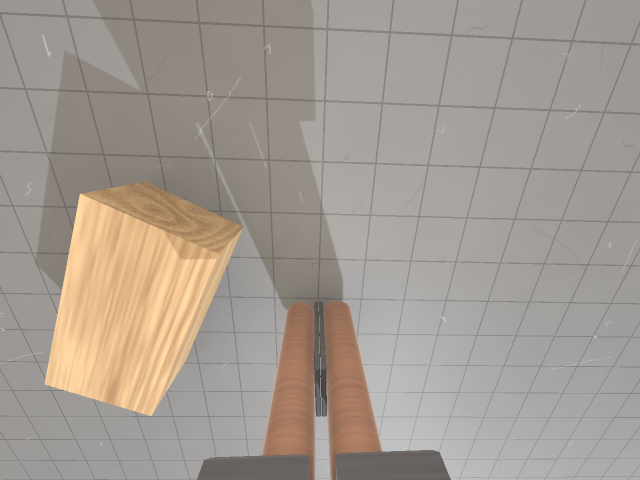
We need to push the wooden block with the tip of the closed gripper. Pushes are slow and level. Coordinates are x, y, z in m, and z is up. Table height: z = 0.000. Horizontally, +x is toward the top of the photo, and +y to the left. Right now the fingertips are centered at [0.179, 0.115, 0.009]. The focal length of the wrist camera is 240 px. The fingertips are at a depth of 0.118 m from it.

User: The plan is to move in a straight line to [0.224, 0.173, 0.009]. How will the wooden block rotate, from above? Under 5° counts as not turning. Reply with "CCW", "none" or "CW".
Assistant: CCW

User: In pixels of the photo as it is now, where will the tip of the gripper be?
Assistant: [181, 234]

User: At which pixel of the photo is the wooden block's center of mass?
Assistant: [148, 302]

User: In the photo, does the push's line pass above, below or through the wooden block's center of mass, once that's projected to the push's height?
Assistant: Above it

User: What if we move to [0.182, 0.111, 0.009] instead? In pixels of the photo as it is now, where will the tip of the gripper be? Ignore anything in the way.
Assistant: [327, 315]

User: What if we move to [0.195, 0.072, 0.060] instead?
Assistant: [480, 398]

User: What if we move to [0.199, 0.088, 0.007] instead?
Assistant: [377, 282]

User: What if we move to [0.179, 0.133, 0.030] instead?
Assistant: [276, 357]
